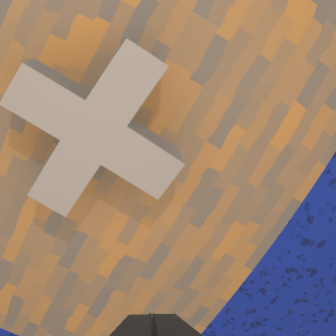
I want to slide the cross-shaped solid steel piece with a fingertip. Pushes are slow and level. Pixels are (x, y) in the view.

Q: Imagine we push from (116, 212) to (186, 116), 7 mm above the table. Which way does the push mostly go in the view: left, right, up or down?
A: up

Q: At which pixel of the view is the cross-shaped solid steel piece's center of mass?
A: (94, 126)

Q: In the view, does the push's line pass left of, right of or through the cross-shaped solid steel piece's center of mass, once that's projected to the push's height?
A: Right of it

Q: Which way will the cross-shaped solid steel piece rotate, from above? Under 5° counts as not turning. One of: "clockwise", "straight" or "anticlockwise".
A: anticlockwise
